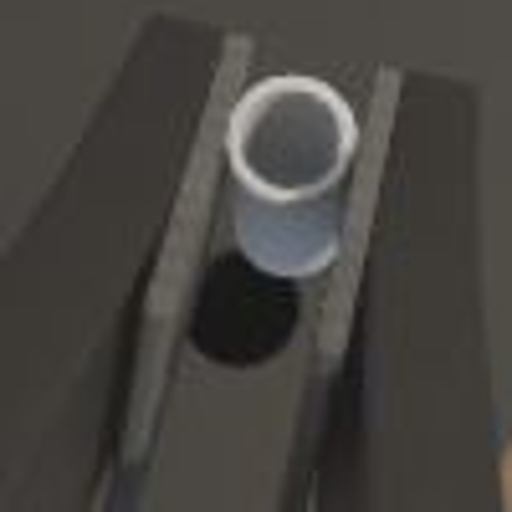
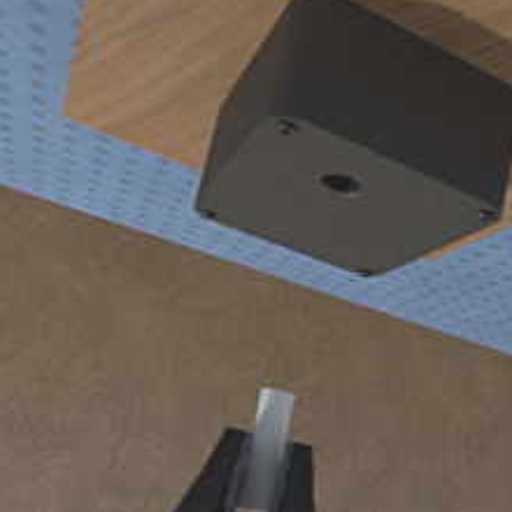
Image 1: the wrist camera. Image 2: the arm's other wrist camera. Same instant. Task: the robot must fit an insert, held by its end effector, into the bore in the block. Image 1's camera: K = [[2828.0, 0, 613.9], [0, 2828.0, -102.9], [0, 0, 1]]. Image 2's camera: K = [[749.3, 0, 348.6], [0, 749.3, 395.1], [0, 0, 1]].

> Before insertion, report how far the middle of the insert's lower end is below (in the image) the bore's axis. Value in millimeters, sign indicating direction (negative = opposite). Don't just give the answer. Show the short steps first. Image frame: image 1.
Leading end at (291, 220), bore at (239, 307)
Gap along the axis ≈ 59.3 mm
Pushed straight in, it lands at (278, 322)
Its miss has a component of 14.2 px down in the image
Scale that way ≈ 10.76 px/mm
Offset = 14.2 / 10.76 = 1.3 mm
=> 1.3
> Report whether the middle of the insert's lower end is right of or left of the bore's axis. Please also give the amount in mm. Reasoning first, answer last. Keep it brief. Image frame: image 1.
Leading end at (291, 220), bore at (239, 307)
Gap along the axis ≈ 59.3 mm
Pushed straight in, it lands at (278, 322)
Its miss has a component of 38.7 px right
Scale that way ≈ 10.81 px/mm
Offset = 38.7 / 10.81 = 3.6 mm
=> 3.6 mm right
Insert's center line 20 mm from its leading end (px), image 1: (290, 169)
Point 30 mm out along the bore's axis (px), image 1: (241, 260)
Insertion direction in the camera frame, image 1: [-0.13, 0.27, 0.95]
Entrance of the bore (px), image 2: (341, 184)
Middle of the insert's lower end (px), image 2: (278, 392)
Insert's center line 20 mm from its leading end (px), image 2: (262, 469)
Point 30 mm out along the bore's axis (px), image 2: (317, 289)
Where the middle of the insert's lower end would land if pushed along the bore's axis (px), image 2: (327, 180)
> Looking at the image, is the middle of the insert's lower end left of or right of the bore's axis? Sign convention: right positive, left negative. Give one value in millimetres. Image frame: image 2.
-3.8
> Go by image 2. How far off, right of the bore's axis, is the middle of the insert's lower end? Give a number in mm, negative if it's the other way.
-3.8
